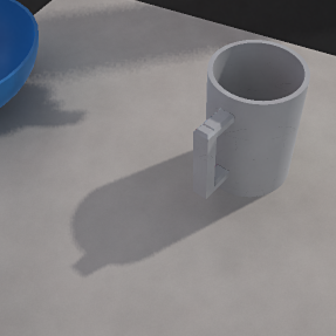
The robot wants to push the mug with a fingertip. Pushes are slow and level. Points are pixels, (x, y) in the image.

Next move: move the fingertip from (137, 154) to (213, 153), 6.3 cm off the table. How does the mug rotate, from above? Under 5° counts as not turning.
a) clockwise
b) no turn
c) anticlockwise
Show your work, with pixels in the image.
In the image, it goes mostly right.
The center of mass is at (246, 131). Projected to the push's height, it's at (248, 110).
The push's line passes below the center of mass.
Pushing right, below the center of mass, turns it counterclockwise.
Answer: c
